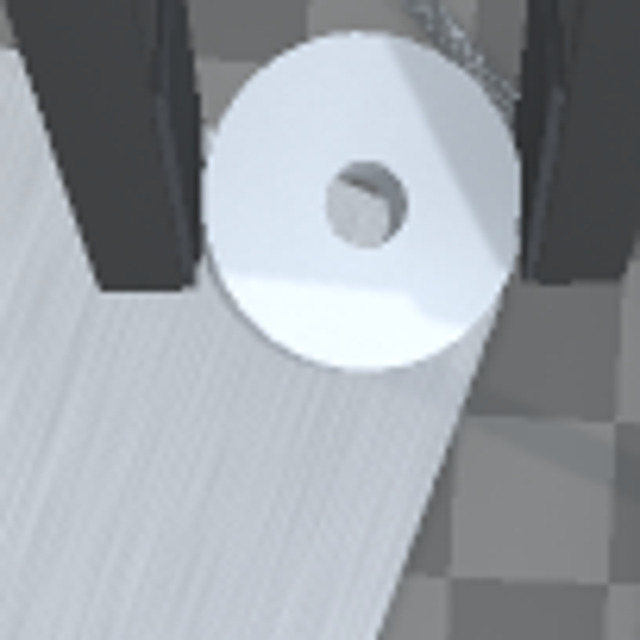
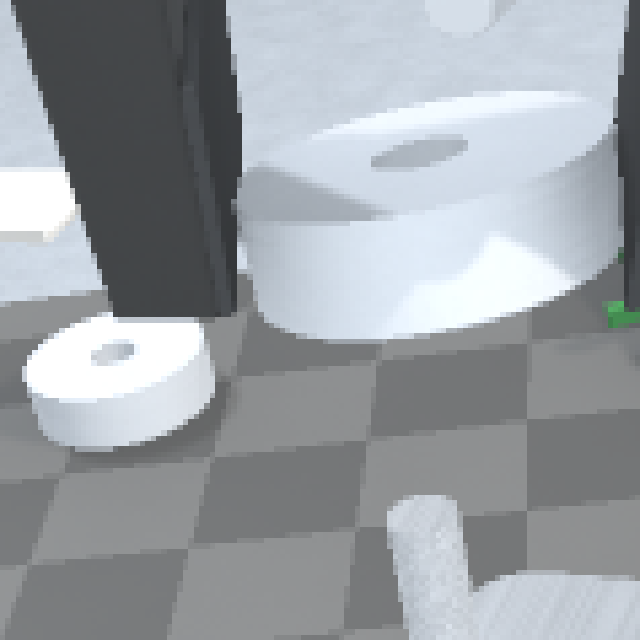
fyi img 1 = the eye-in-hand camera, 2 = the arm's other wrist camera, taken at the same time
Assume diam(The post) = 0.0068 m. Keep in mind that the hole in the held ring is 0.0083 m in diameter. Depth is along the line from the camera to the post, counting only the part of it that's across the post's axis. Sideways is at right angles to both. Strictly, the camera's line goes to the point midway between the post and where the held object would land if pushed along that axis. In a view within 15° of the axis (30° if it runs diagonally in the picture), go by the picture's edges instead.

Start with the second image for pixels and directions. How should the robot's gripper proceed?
Swing the held ring's upper end 6.9 deg nearer to the camera, pivoting on its lower end. Move the held ring 0.5 cm to the left and 0.3 cm nearer to the camera. Then slide it straight on.
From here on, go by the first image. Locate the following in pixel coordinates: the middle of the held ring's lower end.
(349, 217)
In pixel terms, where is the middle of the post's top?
(366, 238)
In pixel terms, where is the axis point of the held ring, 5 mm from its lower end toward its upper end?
(357, 211)
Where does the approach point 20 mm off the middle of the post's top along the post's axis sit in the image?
(393, 193)
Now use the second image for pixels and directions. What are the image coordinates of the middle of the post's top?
(421, 514)
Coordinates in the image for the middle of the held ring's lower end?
(440, 267)
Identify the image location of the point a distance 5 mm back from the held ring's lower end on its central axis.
(429, 210)
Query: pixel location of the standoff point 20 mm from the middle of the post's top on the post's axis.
(386, 319)
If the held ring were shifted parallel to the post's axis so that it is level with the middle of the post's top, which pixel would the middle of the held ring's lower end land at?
(474, 488)
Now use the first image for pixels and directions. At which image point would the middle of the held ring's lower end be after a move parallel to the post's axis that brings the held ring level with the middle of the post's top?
(324, 265)
